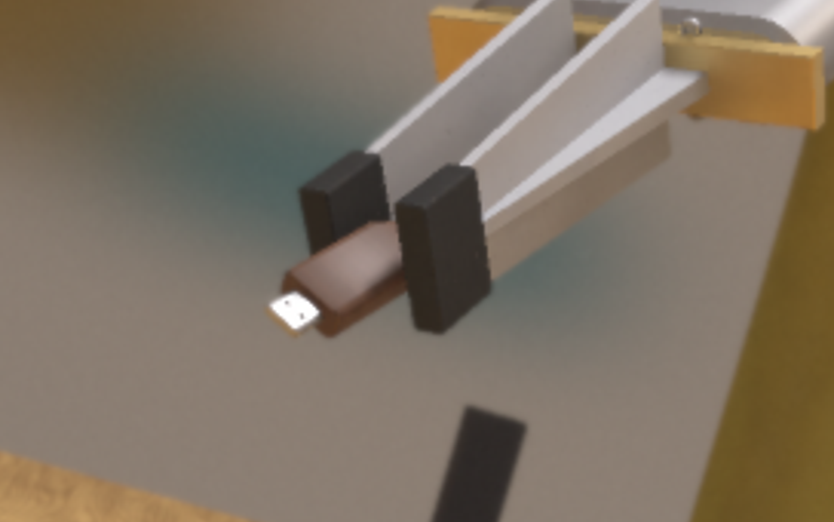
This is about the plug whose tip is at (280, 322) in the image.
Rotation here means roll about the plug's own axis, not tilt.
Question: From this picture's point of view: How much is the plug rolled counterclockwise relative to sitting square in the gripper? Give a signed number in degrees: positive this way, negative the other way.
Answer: -29.4

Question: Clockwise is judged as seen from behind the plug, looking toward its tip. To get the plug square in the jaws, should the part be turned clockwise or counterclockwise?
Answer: Clockwise

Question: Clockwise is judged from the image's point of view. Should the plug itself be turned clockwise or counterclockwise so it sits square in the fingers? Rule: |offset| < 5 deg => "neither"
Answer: Counterclockwise

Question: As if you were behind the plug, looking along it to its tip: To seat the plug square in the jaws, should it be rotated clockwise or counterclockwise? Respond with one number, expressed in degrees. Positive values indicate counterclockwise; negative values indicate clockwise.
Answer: -29.4
